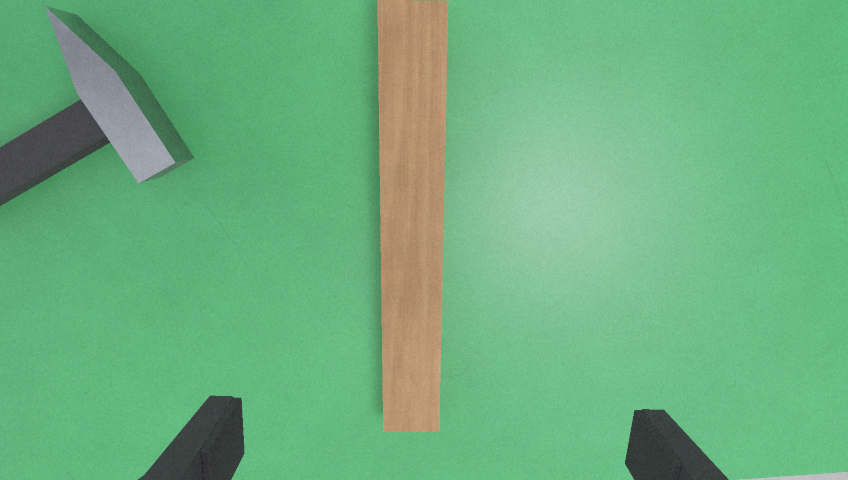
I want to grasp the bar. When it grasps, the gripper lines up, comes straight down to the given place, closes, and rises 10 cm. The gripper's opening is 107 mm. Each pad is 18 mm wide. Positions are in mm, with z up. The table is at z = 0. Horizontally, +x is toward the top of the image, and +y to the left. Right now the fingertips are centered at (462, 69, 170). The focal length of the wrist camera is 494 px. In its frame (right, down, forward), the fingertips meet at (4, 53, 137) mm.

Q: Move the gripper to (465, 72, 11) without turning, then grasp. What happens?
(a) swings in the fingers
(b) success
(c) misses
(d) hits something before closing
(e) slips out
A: b

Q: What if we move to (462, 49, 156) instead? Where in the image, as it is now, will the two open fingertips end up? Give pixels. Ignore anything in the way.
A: (328, 395) and (676, 406)

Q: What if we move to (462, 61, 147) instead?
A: (294, 380) and (625, 390)

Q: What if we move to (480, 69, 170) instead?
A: (237, 366) and (635, 379)

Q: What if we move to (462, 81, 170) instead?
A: (202, 425) and (589, 436)

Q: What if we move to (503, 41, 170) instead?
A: (342, 286) and (755, 301)
